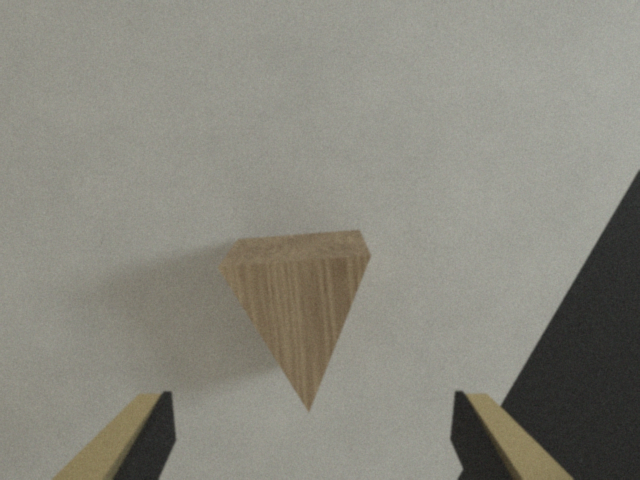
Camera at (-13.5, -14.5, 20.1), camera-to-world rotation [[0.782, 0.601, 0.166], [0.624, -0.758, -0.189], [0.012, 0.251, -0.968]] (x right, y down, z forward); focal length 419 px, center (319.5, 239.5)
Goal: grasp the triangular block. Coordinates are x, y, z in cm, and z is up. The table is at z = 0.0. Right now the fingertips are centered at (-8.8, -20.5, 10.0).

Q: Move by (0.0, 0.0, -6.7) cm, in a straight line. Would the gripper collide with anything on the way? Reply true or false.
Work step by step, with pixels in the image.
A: Path of the gripper's tip: (313, 415) to (314, 313)
Height above the table: 10.0 cm to 3.4 cm
Nothing is in the way.
Answer: false

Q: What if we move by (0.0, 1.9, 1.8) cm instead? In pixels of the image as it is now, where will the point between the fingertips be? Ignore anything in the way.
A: (364, 410)

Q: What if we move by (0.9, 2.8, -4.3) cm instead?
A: (379, 300)

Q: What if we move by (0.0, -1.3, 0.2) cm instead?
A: (285, 450)
